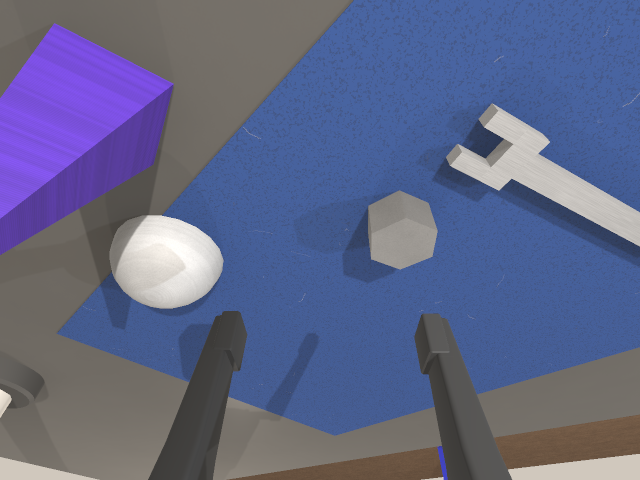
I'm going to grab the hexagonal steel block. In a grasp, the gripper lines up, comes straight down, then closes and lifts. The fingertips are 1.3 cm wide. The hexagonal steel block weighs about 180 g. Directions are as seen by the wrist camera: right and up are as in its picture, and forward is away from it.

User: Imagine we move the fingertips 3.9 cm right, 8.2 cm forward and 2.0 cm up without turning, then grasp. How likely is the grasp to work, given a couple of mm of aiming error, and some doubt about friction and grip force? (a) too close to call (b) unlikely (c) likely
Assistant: b
